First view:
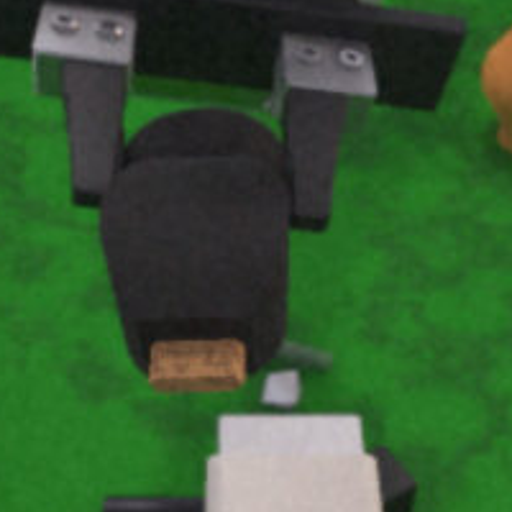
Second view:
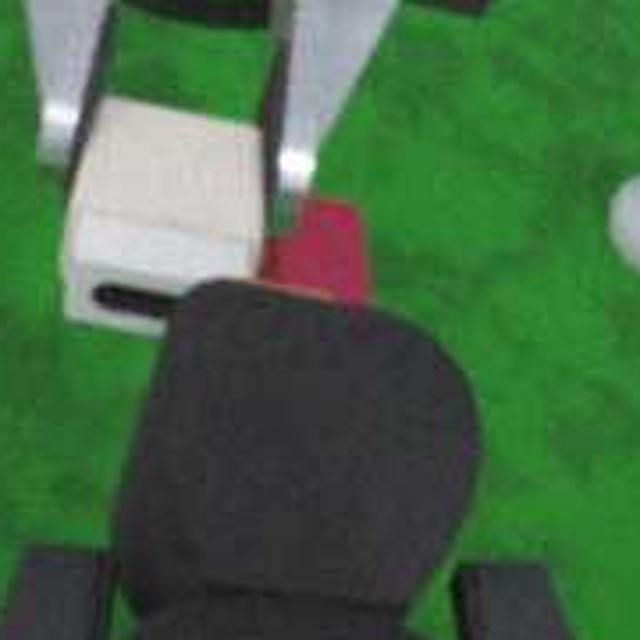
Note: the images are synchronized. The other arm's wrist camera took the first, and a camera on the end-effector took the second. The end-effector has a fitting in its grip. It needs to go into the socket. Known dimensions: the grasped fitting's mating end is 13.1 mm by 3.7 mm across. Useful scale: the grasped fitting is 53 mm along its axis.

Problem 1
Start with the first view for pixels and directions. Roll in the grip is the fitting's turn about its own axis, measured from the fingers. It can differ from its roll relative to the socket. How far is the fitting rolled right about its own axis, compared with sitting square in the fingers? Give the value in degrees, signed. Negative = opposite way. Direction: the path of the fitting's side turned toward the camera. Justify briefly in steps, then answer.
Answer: Across its tip, its midline runs from (151, 385) to (241, 383)
Square in the fingers, that would run from (151, 380) to (240, 388)
So it's rolled about 11° left
=> -11
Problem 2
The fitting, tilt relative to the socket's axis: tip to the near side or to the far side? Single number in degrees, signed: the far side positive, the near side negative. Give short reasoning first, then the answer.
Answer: Tip at (196, 384)
50 mm back along its center line: (203, 148)
If it were straight, that would be at (203, 148)
The difference has a component of 0.0 px to the near side
At about 4.63 px/mm, that's 0.0 / 4.63 = 0.0 mm
Its tail end leans asin(0.0 / 50) = 0° that way
=> 0
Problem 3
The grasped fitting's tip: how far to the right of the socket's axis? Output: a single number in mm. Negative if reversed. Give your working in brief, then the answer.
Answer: Tip at (196, 384), socket at (287, 432)
Gap along the axis ≈ 3.2 mm
Pushed straight in, it lands at (195, 404)
Its miss has a component of 91.0 px left
Scale that way ≈ 7.22 px/mm
Offset = 91.0 / 7.22 = 12.6 mm
=> -12.6
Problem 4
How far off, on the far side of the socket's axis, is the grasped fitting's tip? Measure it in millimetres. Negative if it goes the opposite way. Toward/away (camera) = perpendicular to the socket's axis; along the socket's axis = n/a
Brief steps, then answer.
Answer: The first view: tip at (196, 384), socket at (287, 432)
The second view: tip at (281, 298), socket at (153, 305)
Let g be the gap along the axis, d the offset away from the first view's camera, and s the offset to the right in the first view
s ≈ -12.6 mm
In the first view it looks 7.1 mm out along the axis: 0.85 g - 0.52 d - 0.03 s = 7.1
In the second view it looks -2.4 mm out along the axis: 0.7 g + 0.72 d - 0.06 s = -2.4
Solving: g = 3.3 mm, d = -7.6 mm
=> -7.6
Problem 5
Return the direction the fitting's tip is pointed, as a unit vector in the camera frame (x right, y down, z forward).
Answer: [0.00, 0.80, -0.60]
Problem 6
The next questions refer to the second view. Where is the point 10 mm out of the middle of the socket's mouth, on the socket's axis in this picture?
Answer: (144, 371)
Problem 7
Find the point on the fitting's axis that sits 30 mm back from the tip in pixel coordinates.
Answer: (286, 538)
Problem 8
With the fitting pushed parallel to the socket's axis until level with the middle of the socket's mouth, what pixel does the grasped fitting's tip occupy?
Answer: (281, 277)
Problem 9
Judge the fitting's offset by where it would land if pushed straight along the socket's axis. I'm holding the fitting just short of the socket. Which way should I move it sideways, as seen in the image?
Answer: Left.
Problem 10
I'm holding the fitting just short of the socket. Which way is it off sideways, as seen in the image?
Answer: Right.
